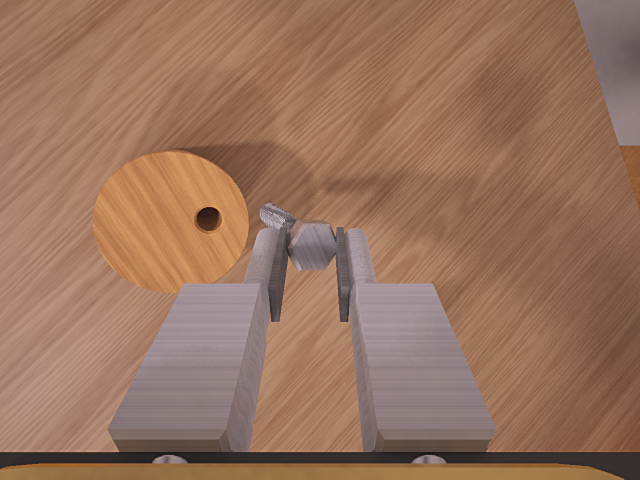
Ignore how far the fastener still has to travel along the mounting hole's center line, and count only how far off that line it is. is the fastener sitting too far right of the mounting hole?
yes
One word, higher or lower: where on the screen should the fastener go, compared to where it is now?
lower
